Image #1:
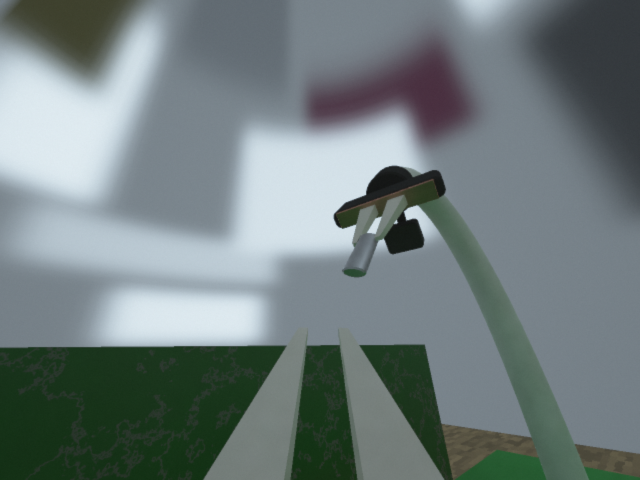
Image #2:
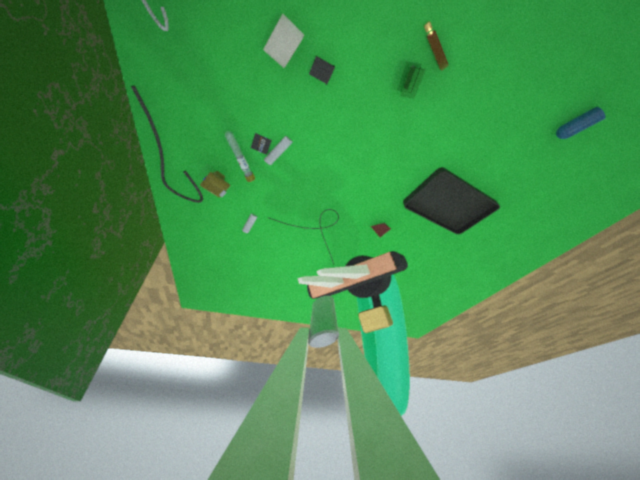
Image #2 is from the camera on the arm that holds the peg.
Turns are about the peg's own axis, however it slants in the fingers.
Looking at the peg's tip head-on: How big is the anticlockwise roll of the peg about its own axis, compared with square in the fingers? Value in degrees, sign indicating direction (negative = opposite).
-19

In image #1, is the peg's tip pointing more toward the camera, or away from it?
Toward
